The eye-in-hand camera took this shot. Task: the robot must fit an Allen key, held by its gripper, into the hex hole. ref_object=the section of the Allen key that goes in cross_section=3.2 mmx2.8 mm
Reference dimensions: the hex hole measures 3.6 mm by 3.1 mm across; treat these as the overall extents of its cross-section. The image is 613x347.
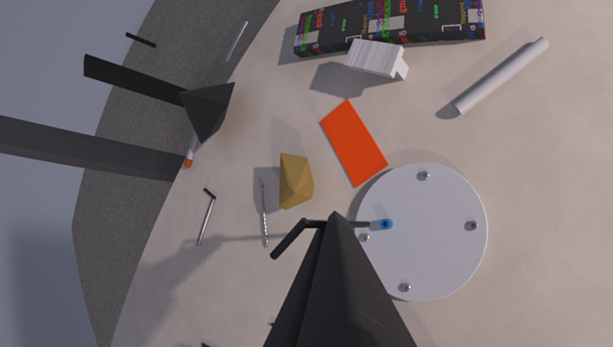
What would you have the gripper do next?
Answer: It's lined up and straight, so push it straight in.
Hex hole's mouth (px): [384, 224]
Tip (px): [367, 224]
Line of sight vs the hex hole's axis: 21.3 deg
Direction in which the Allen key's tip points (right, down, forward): [0.59, 0.14, 0.79]
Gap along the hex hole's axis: 23.1 mm
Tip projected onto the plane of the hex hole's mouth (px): [385, 224]
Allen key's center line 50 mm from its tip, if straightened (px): [307, 223]
